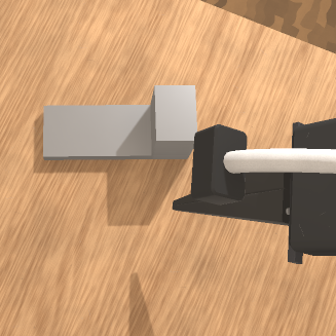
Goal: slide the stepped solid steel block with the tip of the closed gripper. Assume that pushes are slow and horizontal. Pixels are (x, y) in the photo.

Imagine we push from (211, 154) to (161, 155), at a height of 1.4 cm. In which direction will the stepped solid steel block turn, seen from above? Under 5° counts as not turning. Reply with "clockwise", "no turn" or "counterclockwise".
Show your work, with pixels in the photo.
In the photo, it goes mostly left.
The center of mass is at (142, 127).
The push's line passes below the center of mass.
Pushing left, below the center of mass, turns it clockwise.
Answer: clockwise
